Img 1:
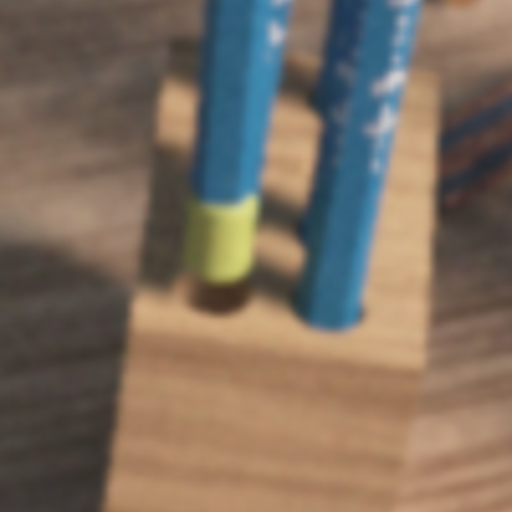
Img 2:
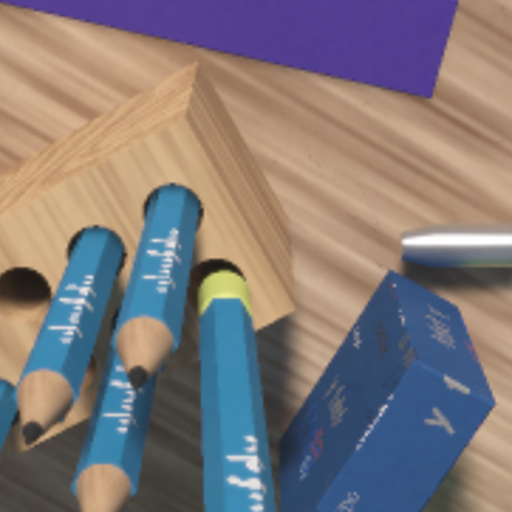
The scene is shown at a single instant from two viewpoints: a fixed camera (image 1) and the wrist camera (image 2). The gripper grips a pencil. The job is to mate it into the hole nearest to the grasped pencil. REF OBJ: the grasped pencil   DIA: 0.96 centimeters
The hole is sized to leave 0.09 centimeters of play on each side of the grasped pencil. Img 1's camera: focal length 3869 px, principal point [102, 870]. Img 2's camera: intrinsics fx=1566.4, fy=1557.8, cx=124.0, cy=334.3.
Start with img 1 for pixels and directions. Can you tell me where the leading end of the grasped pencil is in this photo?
[216, 264]
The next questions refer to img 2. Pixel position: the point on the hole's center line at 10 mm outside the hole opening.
[214, 303]
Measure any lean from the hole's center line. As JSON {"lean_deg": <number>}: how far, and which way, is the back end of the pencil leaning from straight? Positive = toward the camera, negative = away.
{"lean_deg": -2}
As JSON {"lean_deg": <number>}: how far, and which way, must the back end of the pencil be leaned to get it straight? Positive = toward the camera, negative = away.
{"lean_deg": 2}
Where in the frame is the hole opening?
[216, 287]
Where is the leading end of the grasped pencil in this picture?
[224, 294]
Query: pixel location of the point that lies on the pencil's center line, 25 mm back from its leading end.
[227, 342]
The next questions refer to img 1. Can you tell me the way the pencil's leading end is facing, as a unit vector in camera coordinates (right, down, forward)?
[-0.05, 0.67, 0.74]
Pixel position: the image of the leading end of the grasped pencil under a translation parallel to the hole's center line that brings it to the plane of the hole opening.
[211, 298]
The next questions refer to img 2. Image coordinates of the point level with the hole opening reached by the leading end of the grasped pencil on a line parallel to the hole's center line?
[224, 284]
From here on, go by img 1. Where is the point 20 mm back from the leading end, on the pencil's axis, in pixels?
[226, 152]
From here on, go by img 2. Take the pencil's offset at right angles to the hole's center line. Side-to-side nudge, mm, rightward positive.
-2 mm
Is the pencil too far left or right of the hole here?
right
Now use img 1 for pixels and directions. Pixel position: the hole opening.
[213, 291]
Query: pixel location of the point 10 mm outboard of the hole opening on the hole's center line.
[222, 237]
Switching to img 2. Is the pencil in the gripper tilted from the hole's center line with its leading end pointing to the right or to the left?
left
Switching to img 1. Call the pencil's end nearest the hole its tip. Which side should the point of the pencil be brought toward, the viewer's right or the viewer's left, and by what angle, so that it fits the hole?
The viewer's left, 3°
